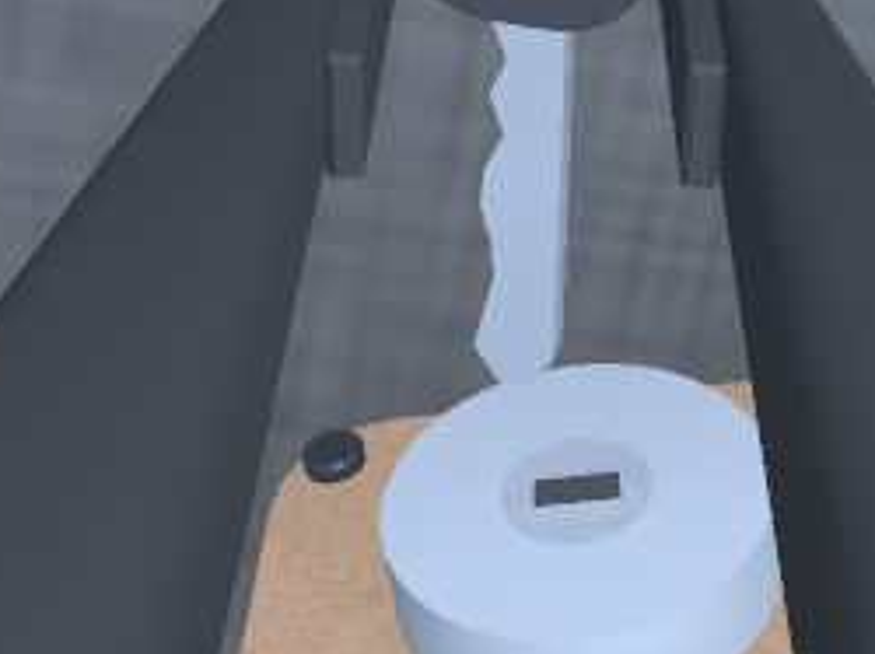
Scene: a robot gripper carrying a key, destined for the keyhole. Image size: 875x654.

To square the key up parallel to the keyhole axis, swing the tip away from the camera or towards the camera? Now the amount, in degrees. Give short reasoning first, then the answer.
If it were straight, the key would be seen about 53° from end-on
It's seen about 52° from end-on
Its tail end leans 53 - 52 = 1° towards the camera, so its tip points away from the camera
So: towards, 1°

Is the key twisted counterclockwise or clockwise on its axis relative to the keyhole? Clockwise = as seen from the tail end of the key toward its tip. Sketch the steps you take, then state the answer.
Across its tip, its midline runs from (504, 372) to (528, 377)
Matched to the keyhole, that would run from (504, 374) to (529, 375)
So it's rolled about 16° clockwise
So: clockwise

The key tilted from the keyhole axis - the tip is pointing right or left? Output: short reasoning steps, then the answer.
Tip at (516, 375)
30 mm back along its center line: (526, 28)
If it were straight, that would be at (458, 29)
The difference has a component of 67.6 px right
At about 14.14 px/mm, that's 67.6 / 14.14 = 4.8 mm
Its tail end leans asin(4.8 / 30) = 9° that way, so its tip points left
So: left

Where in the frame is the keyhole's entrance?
(576, 489)

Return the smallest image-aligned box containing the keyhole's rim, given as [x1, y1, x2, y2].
[533, 471, 620, 507]

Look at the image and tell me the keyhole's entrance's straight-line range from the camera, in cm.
15.6 cm

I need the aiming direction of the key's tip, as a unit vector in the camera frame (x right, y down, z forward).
[-0.03, 0.92, 0.39]

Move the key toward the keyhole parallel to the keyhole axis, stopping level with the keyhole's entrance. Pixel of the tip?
(538, 503)
